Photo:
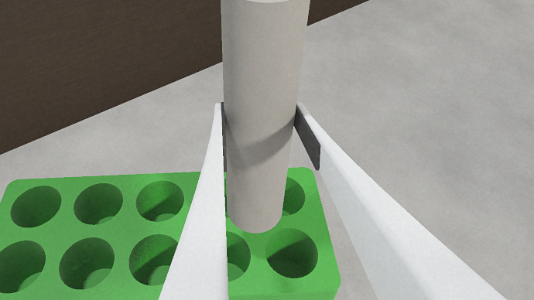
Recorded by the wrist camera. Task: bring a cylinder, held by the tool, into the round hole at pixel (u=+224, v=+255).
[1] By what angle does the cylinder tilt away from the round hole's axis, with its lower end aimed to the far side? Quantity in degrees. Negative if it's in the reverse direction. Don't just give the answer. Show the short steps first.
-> If it were straight, the cylinder would be seen about 33° from end-on
It's seen about 32° from end-on
Its top leans 33 - 32 = 1° to the near side, so its lower end points to the far side
Answer: 1
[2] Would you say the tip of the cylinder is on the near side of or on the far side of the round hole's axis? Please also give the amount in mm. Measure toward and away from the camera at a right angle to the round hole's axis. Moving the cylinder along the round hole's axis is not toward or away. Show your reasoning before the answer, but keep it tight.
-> Lower end at (254, 210), round hole at (224, 255)
Gap along the axis ≈ 29.3 mm
Pushed straight in, it lands at (251, 241)
Its miss has a component of 15.3 px to the far side
Scale that way ≈ 1.85 px/mm
Offset = 15.3 / 1.85 = 8.3 mm
Answer: Far side, 8.3 mm
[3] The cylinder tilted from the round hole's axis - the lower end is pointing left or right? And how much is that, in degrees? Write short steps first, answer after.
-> Lower end at (254, 210)
50 mm back along its center line: (257, 140)
If it were straight, that would be at (260, 139)
The difference has a component of 2.2 px left
At about 2.57 px/mm, that's 2.2 / 2.57 = 0.9 mm
Its top leans asin(0.9 / 50) = 1° that way, so its lower end points right
Answer: Right, 1°
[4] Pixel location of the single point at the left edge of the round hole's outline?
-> (197, 253)
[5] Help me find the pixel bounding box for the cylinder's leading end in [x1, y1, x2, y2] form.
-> [231, 190, 277, 231]
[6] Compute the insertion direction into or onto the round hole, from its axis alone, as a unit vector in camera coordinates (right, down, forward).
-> [0.00, 0.74, 0.67]
